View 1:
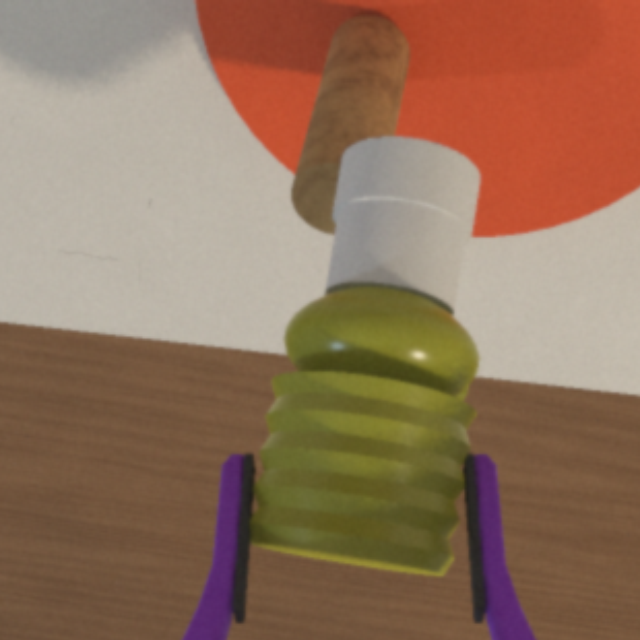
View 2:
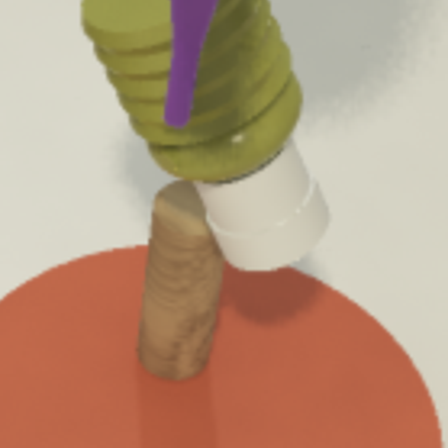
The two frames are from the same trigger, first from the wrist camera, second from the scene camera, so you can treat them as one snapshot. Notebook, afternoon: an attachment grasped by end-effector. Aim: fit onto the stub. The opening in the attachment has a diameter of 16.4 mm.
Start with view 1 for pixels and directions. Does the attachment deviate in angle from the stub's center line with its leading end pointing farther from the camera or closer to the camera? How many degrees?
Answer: 26.8 degrees closer

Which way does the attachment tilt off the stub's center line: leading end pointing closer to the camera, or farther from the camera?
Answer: closer

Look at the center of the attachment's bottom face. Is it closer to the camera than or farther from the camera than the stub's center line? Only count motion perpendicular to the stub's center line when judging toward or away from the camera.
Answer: closer

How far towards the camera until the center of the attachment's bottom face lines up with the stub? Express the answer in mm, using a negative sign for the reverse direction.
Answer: -17.7

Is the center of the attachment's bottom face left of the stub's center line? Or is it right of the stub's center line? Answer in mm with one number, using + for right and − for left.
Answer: 10.5

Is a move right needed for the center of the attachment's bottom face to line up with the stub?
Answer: no
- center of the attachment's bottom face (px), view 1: [411, 168]
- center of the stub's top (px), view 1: [333, 208]
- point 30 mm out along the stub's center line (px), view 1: [302, 344]
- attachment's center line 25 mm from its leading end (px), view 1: [384, 332]
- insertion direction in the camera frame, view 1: [0.14, -0.83, 0.54]
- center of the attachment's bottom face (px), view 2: [276, 231]
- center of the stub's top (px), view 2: [193, 199]
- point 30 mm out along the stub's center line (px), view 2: [210, 78]
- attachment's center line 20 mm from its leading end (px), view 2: [238, 150]
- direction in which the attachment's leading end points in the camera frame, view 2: [0.41, 0.65, 0.64]
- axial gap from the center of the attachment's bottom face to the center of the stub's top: 7.7 mm
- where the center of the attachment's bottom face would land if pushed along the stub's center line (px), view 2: [270, 261]
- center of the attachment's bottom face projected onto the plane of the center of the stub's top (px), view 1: [417, 135]
